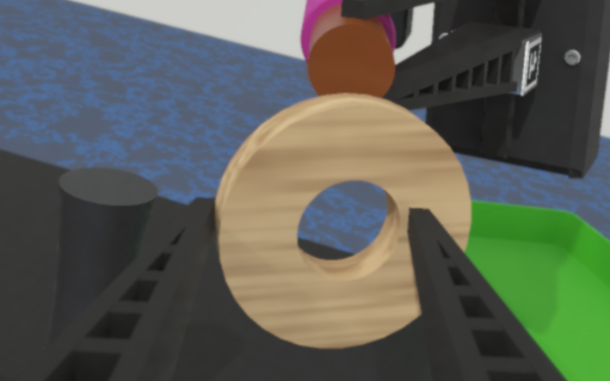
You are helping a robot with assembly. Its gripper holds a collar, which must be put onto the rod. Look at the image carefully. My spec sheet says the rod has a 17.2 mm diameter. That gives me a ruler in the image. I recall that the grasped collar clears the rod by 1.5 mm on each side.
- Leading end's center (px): (337, 213)
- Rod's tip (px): (351, 67)
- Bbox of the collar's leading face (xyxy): [214, 93, 453, 325]
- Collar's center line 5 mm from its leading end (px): (344, 223)
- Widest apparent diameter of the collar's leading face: 249 px
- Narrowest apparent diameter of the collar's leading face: 221 px
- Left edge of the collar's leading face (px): (214, 233)
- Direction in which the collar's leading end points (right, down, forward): [-0.25, -0.25, 0.94]
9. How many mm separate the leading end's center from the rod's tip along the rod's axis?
Unclear when looking along the axis: roughly 0 to 10 mm. A side view would help.
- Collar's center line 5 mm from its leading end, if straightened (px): (338, 223)
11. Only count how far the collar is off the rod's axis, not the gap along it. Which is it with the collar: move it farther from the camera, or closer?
Move it closer to the camera, 27.7 mm.
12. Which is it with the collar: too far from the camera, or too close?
Too far from the camera, 27.7 mm.
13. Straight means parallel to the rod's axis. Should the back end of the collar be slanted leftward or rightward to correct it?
It should be slanted leftward.
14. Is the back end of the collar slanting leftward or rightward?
It slants rightward.
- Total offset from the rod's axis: 28.0 mm
